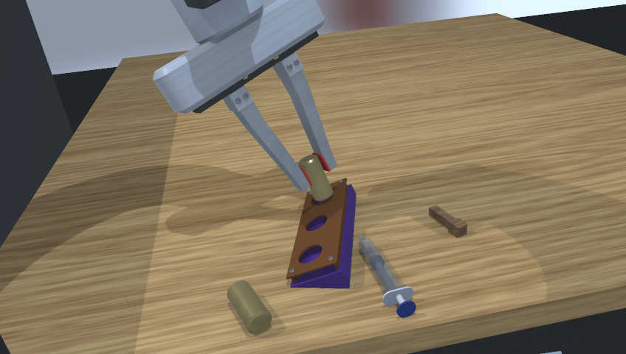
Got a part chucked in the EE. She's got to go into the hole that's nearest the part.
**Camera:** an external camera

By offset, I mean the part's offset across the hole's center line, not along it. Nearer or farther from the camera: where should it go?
farther
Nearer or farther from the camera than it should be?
nearer
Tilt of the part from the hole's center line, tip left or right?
Left
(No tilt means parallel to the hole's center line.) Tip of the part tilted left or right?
Left
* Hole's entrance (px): [321, 196]
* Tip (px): [324, 196]
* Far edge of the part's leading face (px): [322, 193]
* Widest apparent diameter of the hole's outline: 23 px
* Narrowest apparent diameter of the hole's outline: 10 px
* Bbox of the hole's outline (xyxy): [311, 189, 331, 204]
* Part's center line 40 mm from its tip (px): [309, 163]
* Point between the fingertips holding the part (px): [316, 176]
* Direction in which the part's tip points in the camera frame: [0.39, 0.85, 0.35]
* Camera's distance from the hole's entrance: 49.7 cm
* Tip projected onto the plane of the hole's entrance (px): [325, 198]
